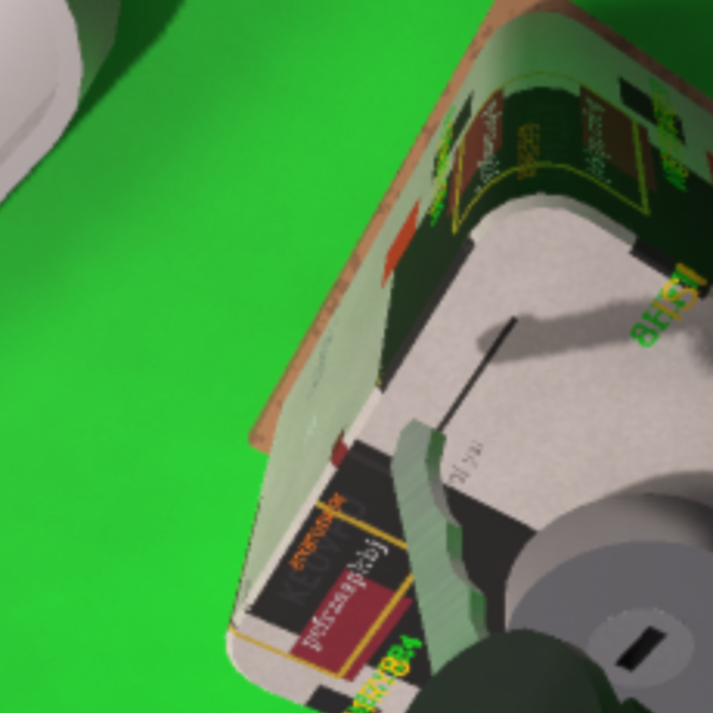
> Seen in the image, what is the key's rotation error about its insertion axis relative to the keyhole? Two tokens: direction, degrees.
clockwise 13
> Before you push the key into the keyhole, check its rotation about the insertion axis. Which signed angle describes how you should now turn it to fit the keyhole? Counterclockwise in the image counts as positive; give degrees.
+13°
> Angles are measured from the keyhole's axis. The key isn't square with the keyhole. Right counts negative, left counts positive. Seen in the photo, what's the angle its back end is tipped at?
-12°
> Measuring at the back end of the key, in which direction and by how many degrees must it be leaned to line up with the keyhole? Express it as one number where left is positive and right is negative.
+12°
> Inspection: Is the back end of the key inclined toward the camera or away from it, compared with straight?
The back end is inclined 12° away from the camera.
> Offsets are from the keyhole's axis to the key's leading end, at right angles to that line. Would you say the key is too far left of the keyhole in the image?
Yes
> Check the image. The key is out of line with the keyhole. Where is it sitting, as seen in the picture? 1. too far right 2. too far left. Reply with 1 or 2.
2
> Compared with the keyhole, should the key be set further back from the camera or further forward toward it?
Further back
